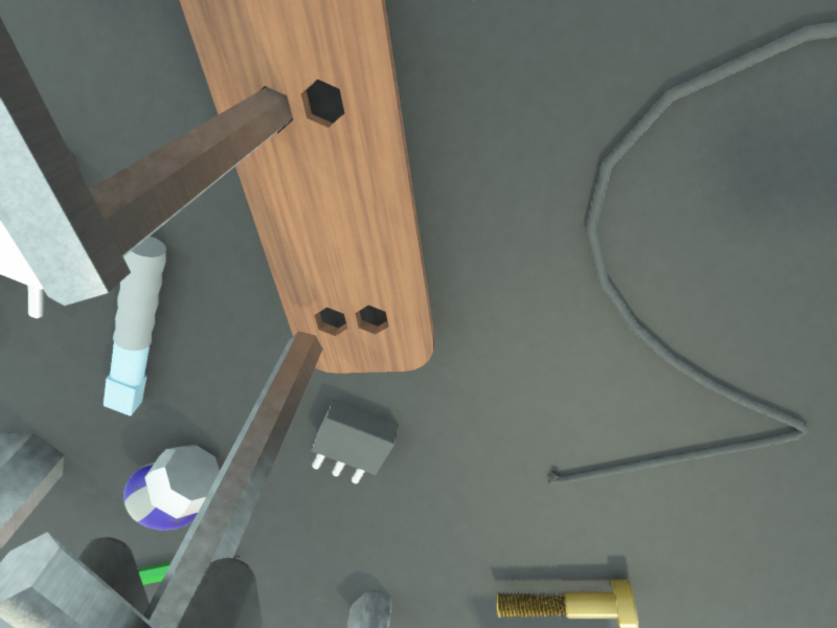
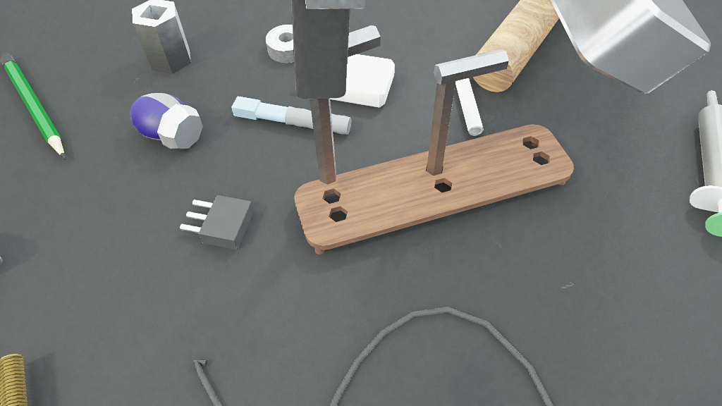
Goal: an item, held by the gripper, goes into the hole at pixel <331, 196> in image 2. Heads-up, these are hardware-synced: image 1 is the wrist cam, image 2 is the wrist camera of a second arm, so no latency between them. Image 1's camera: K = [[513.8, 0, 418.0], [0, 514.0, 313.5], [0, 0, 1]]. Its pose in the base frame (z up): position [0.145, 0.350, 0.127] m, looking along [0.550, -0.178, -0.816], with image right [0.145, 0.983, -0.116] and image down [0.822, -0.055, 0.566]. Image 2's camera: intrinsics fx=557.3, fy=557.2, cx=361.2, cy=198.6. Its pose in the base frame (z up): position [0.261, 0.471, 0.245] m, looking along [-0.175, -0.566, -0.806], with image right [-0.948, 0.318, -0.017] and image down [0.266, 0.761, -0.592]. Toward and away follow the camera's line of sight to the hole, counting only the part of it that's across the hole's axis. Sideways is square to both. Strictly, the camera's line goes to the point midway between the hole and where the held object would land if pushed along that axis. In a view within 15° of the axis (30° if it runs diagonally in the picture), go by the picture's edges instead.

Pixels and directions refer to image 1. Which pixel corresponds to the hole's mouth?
(331, 321)
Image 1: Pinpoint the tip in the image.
(306, 343)
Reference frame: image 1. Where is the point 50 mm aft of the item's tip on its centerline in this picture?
(229, 503)
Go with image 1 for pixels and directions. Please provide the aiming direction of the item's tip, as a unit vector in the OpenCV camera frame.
[0.12, -0.57, 0.82]
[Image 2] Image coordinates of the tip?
(328, 178)
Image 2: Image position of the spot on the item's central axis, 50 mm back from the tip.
(320, 107)
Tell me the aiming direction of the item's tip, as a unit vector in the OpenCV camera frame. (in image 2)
[0.02, 0.59, 0.81]
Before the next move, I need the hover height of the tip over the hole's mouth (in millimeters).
10 mm
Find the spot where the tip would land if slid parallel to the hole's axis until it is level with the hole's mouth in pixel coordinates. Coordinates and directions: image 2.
(329, 189)
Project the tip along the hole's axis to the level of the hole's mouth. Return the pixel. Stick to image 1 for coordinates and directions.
(316, 322)
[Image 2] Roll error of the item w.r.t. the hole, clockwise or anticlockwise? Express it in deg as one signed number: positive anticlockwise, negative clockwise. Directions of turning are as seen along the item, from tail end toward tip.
9
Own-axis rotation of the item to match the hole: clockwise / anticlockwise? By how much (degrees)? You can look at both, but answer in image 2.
clockwise, 9°
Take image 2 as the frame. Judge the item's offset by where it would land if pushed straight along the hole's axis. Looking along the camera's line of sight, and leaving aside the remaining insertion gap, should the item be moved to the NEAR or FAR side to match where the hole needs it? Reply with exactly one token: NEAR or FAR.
NEAR
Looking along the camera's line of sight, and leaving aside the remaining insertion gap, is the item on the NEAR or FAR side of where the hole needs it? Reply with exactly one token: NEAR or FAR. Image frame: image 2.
FAR
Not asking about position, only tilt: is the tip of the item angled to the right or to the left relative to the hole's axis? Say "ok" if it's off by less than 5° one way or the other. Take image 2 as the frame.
ok
